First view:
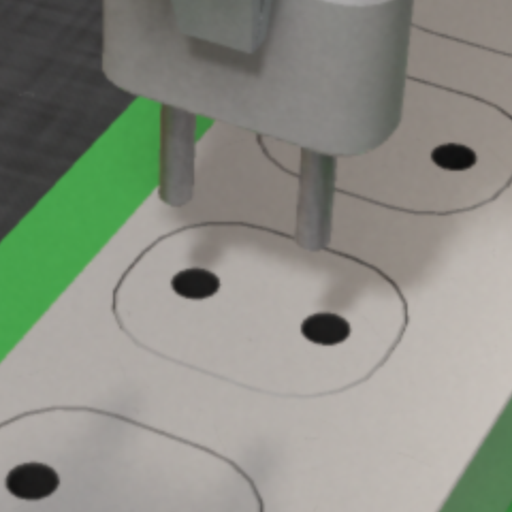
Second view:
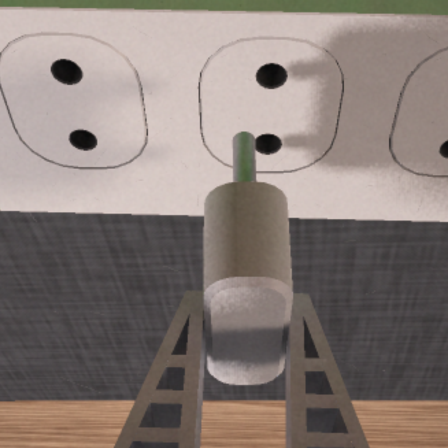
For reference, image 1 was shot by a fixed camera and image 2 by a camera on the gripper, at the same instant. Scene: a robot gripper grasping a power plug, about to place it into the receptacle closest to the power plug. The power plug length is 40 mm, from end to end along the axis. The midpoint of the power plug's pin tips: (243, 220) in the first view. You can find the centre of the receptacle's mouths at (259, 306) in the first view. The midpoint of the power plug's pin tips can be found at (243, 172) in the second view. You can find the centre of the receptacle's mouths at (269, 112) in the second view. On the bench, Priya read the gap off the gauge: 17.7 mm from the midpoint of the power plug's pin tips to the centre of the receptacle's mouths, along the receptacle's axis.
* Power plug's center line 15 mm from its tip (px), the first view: (248, 119)
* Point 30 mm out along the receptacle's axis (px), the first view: (268, 118)
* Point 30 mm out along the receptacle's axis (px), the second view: (268, 221)
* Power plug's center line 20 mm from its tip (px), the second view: (245, 251)
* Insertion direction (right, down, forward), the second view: [0.04, -0.88, 0.46]
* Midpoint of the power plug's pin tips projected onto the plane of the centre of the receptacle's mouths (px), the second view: (245, 110)
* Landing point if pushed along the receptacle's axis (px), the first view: (239, 328)

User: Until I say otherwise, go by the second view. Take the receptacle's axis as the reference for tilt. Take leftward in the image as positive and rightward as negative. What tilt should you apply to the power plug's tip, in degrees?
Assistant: -2.5°

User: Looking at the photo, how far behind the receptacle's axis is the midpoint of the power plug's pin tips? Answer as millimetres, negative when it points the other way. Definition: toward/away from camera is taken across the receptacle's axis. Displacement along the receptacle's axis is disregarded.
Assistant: -0.4

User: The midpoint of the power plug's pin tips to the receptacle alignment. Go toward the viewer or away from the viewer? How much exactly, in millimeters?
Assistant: Away, 0.4 mm

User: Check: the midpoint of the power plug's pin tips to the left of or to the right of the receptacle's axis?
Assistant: Left

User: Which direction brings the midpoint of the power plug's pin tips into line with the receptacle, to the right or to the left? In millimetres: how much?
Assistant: Right, 5.2 mm
